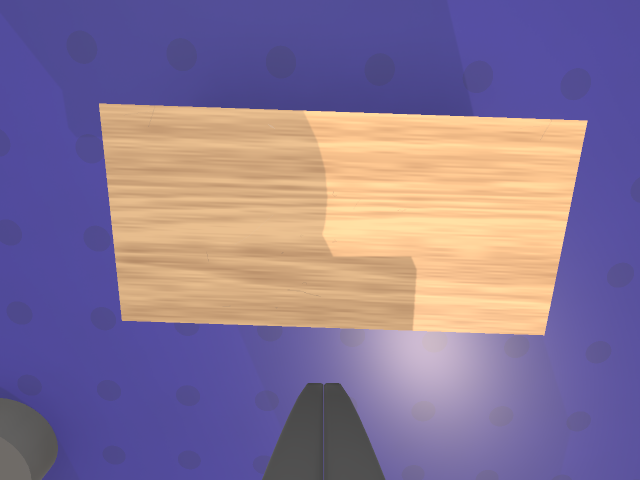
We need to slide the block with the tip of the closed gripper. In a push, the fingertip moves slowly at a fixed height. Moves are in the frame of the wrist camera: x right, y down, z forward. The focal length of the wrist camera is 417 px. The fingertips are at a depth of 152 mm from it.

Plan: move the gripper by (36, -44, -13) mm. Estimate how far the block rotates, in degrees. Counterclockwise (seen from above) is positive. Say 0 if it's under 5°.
17

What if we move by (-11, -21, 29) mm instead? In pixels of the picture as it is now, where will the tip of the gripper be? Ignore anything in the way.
(298, 318)

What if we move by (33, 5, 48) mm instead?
(391, 365)

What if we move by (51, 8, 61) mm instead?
(423, 363)

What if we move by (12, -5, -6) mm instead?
(359, 384)

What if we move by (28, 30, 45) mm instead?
(382, 420)

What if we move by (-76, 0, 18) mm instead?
(137, 374)

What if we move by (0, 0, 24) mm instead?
(323, 370)

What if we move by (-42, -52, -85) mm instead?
(70, 257)
